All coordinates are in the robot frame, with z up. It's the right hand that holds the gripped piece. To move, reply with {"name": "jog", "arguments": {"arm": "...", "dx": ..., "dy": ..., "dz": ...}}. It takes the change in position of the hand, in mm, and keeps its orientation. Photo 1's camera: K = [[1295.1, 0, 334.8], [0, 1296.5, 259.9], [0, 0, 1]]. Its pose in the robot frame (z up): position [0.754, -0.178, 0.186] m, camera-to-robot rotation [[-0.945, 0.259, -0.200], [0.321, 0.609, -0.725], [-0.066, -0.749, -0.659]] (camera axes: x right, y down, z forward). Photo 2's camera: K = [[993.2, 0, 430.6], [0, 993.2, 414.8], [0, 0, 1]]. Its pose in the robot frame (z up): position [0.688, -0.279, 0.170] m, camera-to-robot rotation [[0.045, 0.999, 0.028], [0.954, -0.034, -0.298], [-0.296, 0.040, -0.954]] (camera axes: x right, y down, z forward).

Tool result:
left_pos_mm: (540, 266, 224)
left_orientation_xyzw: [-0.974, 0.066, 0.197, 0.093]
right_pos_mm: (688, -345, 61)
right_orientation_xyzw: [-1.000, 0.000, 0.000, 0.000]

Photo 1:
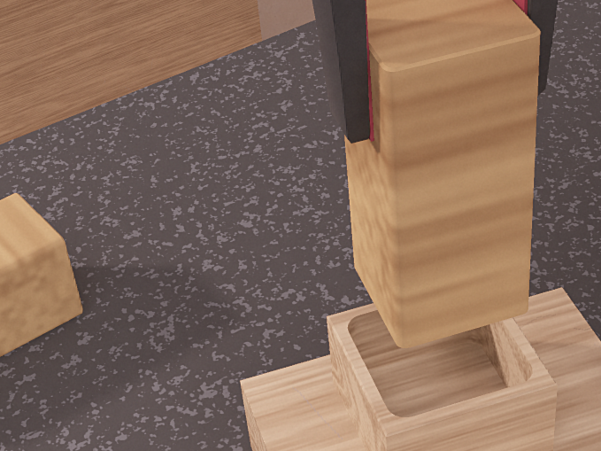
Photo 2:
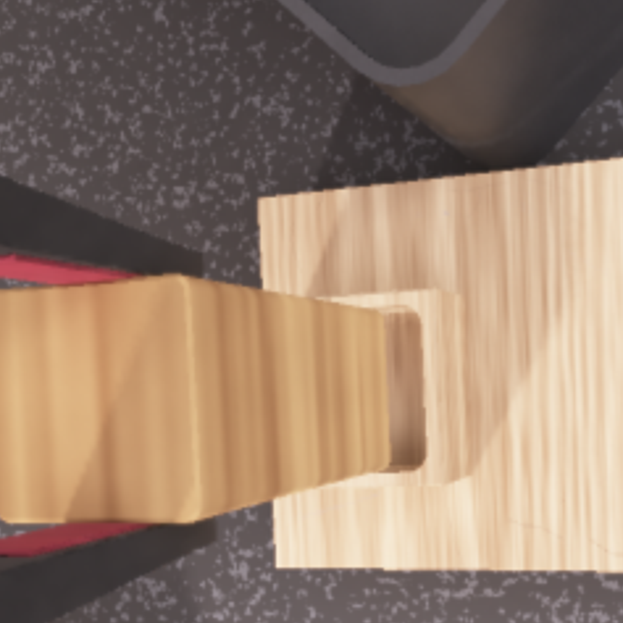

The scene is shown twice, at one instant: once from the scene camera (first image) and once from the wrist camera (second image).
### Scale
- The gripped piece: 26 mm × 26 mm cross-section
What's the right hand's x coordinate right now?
688 mm

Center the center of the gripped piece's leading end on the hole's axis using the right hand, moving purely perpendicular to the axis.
{"name": "jog", "arguments": {"arm": "right", "dx": 0, "dy": -1, "dz": 0}}
